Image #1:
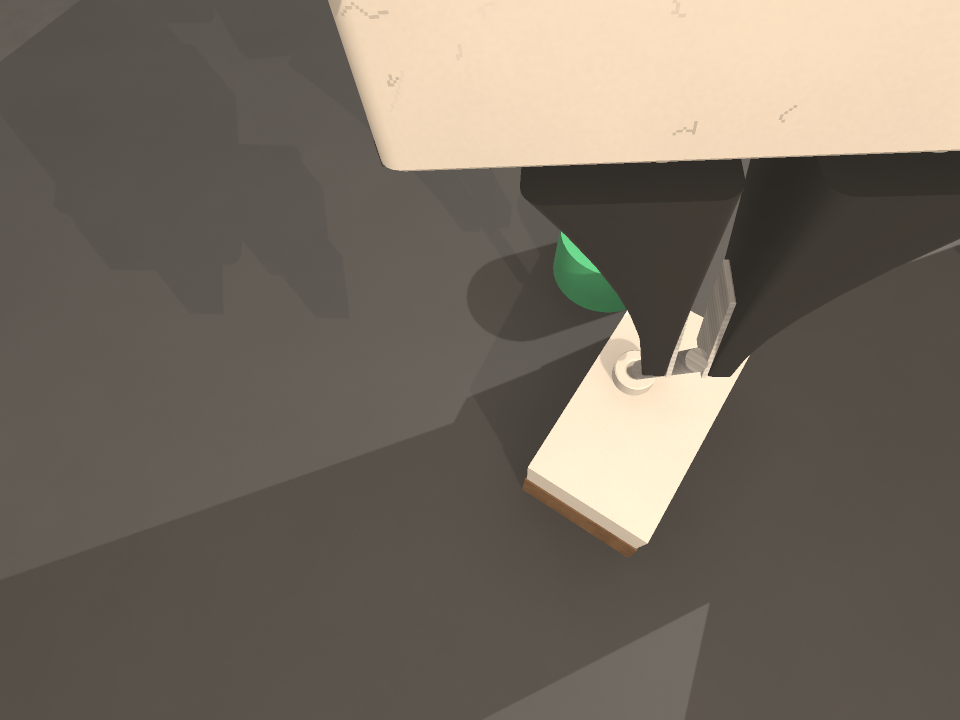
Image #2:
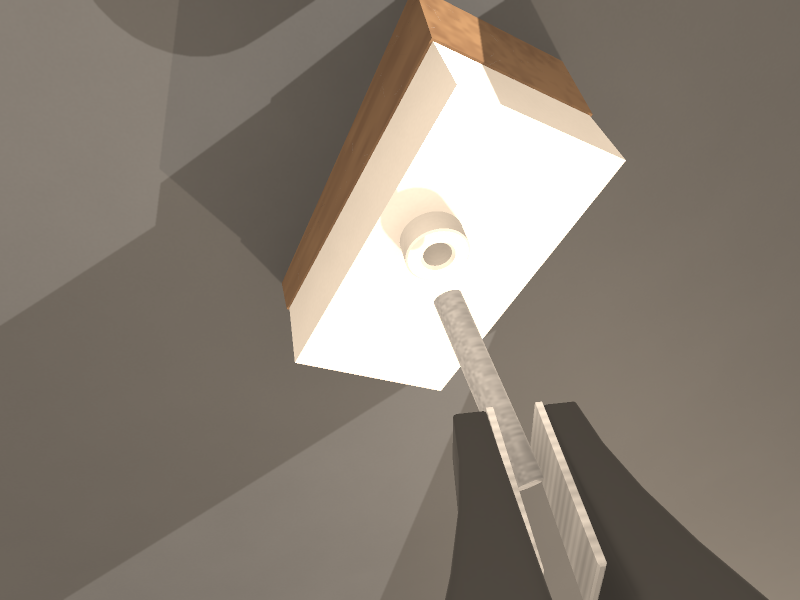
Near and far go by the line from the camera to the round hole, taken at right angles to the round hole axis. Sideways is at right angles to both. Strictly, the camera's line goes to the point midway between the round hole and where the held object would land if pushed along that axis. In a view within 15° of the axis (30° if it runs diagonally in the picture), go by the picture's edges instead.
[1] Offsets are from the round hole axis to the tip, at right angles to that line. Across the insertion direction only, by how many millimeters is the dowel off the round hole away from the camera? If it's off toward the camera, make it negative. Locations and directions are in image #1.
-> -3.3 mm
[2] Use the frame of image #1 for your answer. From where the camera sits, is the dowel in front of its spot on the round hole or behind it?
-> in front
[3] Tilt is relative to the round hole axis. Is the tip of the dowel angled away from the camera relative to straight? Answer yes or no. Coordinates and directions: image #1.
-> yes
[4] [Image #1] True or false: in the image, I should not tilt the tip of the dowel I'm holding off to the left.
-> True
